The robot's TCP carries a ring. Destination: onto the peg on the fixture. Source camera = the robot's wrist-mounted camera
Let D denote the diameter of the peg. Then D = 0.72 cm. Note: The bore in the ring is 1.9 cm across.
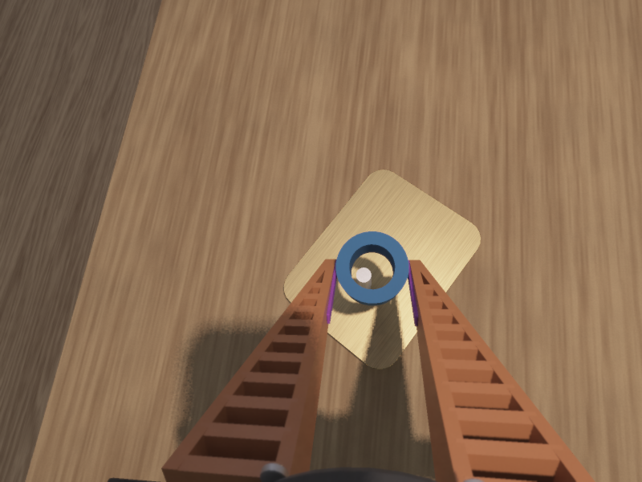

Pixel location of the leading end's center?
(372, 272)

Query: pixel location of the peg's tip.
(363, 275)

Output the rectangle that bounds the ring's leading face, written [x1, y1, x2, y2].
[339, 240, 405, 305]

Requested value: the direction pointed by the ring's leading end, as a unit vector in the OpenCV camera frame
[0.12, 0.21, 0.97]

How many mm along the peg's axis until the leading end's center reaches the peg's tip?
Can't tell exactly when looking along the axis: roughly 0 to 11 mm. A side view would settle it.

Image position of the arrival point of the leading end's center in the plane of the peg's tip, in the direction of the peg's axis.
(371, 275)

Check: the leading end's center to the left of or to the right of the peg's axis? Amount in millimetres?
right, 3.9 mm

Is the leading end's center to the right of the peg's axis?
yes

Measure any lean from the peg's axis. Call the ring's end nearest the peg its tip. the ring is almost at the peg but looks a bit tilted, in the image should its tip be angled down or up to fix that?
its tip should be angled down.

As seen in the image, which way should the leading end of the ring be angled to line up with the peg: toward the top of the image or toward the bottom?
bottom

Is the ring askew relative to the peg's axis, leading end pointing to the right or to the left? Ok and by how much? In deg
right, 1°

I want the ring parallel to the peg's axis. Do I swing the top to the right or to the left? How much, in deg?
right, 1°
